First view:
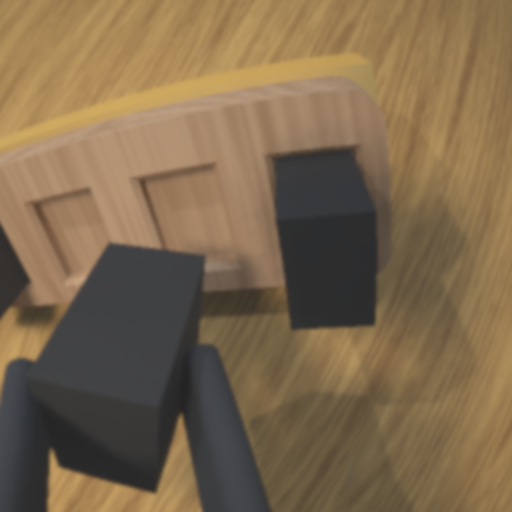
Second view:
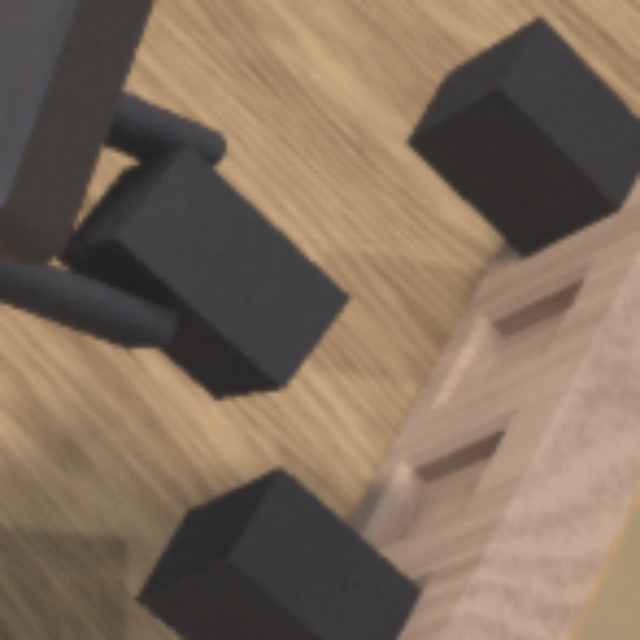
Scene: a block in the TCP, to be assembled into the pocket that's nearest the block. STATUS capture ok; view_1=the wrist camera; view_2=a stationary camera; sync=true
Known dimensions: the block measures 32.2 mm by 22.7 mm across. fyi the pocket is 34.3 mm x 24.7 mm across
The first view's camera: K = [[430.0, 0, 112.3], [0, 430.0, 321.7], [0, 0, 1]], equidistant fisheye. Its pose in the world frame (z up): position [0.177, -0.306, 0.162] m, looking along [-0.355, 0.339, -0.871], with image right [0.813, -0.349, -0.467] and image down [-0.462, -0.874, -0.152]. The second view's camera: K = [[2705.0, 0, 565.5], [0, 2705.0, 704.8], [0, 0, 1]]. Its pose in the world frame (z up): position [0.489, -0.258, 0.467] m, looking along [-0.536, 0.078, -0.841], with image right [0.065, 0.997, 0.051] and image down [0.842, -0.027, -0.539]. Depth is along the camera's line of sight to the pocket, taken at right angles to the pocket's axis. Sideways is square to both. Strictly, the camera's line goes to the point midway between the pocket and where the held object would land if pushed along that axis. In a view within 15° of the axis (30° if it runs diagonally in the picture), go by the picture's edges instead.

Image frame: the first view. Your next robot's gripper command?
Roll the block 16.7 degrees counterclockwise, as seen from its tail end. Then slide it straight in.
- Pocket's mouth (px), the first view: (187, 223)
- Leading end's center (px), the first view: (156, 302)
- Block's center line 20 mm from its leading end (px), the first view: (133, 360)
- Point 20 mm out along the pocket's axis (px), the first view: (174, 257)
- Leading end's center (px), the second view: (282, 350)
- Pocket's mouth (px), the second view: (431, 486)
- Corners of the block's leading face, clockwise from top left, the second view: (281, 313), (352, 297), (284, 390), (215, 401)
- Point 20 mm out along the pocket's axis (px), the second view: (359, 420)
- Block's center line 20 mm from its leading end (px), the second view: (206, 280)
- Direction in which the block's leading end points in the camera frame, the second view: [0.68, 0.60, 0.42]
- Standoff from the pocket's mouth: 41 mm
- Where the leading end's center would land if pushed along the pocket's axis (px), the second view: (431, 485)
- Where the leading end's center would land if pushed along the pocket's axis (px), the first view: (187, 223)

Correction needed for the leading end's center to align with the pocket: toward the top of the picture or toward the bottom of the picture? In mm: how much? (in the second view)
0 mm
